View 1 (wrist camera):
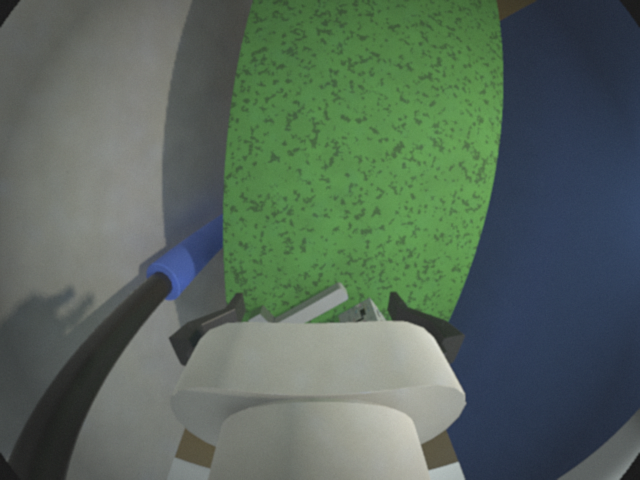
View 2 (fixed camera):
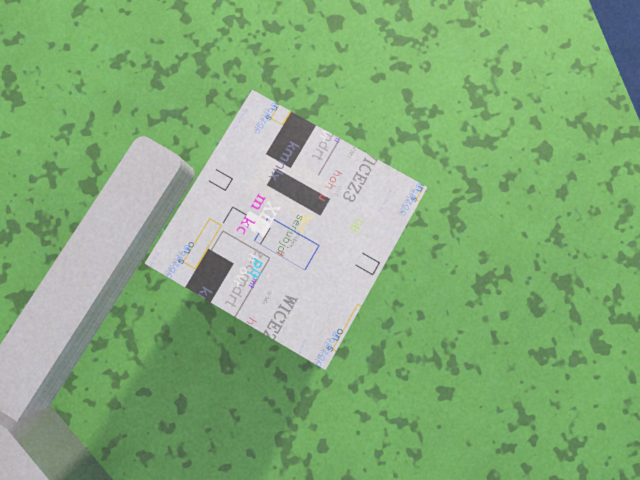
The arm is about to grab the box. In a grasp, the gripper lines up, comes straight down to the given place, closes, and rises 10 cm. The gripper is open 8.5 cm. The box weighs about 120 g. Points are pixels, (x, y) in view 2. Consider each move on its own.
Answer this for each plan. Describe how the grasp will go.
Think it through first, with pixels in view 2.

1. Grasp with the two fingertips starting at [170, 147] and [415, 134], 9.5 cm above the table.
Way in: clear.
Between the pads: nothing. They close 0.6 cm short of it.
Answer: The fingers miss it, and close on air.

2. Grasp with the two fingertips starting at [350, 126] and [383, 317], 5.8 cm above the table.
Way in: clear.
The fingers overlap it by 3.1 cm from their tips.
They meet a corner or a slope.
That's too steep for friction to hold.
Answer: It slips out as the fingers close.

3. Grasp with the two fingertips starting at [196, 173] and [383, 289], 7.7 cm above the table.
Way in: clear.
The fingers overlap it by 1.2 cm from their tips.
Width at the pads: 7.3 cm
Once gripped, the pads press on it head-on.
Weight: about 120 g
Center of mass: [295, 238], 0.2 cm horizontally from the middle of where it's gripped
The pads can hold that.
Answer: It's held firmly, and lifts cleanly.

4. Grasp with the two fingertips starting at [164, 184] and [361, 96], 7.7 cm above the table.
Way in: clear.
The fingers overlap it by 1.3 cm from their tips.
They meet a corner or a slope.
That's too steep for friction to hold.
Answer: It slips out as the fingers close.

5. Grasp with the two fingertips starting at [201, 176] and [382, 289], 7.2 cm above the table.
Way in: clear.
The fingers overlap it by 1.7 cm from their tips.
Width at the pads: 7.2 cm
Once gripped, the pads press on it head-on.
Weight: about 120 g
Center of mass: [295, 238], 0.1 cm horizontally from the middle of where it's gripped
The pads can hold that.
Answer: It's held firmly, and lifts cleanly.
